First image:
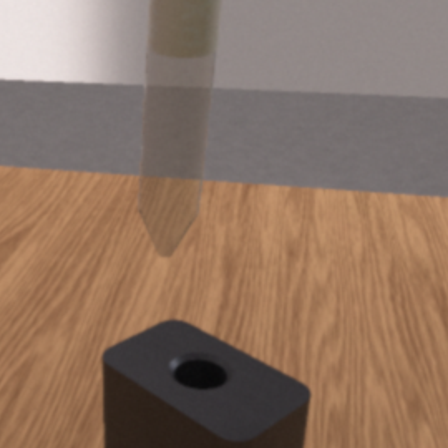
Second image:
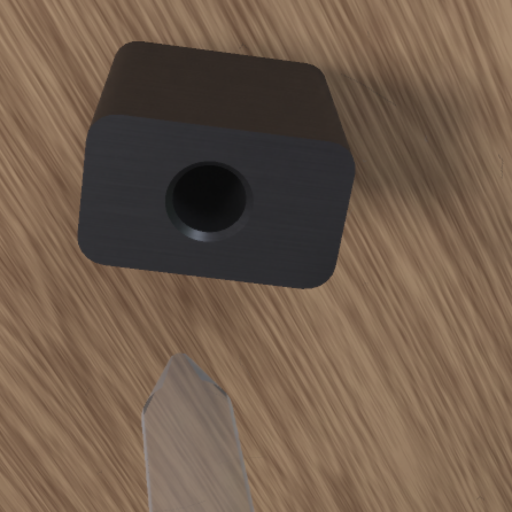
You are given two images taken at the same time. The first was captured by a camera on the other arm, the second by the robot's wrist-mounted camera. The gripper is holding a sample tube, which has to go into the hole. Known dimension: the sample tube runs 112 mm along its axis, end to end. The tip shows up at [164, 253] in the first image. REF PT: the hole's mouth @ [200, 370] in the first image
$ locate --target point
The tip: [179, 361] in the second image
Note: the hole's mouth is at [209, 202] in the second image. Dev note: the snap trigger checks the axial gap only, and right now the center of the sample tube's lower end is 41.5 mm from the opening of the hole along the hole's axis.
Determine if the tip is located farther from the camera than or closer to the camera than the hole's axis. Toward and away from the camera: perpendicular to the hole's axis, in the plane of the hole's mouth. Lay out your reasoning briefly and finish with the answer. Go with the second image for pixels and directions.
The second image: tip at [179, 361], hole at [209, 202]
The first image: tip at [164, 253], hole at [200, 370]
Let g be the gap along the axis, d the offset away from the second image's camera, and s the offset to the right in the second image
s ≈ -4.5 mm
In the second image it looks 28.7 mm out along the axis: 0.42 g + 0.91 d + 0.02 s = 28.7
In the first image it looks 29.8 mm out along the axis: 0.82 g - 0.46 d - 0.33 s = 29.8
Solving: g = 41.5 mm, d = 12.5 mm
Answer: Farther
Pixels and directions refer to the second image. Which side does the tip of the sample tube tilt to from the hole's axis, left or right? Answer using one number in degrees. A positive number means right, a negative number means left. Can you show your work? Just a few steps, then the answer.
Tip at [179, 361]
30 mm back along its center line: [198, 489]
If it were straight, that would be at [172, 475]
The difference has a component of 26.4 px right
At about 6.6 px/mm, that's 26.4 / 6.6 = 4.0 mm
Its rear end leans asin(4.0 / 30) = 8° that way, so its tip points left
Answer: -8
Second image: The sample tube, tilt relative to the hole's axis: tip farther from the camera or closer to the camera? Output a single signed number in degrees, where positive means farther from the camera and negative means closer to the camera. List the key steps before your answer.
Tip at [179, 361]
30 mm back along its center line: [198, 489]
If it were straight, that would be at [172, 475]
The difference has a component of 14.8 px farther from the camera
At about 5.26 px/mm, that's 14.8 / 5.26 = 2.8 mm
Its rear end leans asin(2.8 / 30) = 5° that way, so its tip points closer to the camera
Answer: -5
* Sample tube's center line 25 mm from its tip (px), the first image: [171, 169]
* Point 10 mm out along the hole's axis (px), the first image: [202, 341]
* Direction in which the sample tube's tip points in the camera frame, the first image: [-0.01, 0.81, 0.59]
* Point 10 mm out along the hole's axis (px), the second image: [208, 222]
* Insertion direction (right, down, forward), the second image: [0.00, -0.38, 0.92]
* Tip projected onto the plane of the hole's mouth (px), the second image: [186, 253]
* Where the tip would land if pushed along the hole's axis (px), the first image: [161, 382]
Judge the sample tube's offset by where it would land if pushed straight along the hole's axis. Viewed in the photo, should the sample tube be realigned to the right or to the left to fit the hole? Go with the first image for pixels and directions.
Right
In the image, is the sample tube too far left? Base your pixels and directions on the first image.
Yes
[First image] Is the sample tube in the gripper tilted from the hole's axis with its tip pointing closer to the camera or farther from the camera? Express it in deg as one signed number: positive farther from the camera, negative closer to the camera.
+9
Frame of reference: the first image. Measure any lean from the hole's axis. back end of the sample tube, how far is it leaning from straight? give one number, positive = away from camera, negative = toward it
-9°
